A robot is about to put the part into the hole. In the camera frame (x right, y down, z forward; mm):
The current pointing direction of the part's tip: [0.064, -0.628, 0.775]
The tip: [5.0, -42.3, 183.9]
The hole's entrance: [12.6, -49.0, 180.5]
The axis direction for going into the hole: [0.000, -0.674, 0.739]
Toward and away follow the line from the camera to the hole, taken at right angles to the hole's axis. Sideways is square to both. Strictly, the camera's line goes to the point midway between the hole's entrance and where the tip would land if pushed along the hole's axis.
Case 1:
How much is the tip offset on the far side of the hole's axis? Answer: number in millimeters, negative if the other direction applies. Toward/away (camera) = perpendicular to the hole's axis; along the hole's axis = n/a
+6
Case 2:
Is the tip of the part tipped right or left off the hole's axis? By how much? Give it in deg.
Right, 3 deg
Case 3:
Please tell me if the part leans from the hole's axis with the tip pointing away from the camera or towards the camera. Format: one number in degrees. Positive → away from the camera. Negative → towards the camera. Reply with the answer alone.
+4
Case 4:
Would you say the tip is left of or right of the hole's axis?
Left
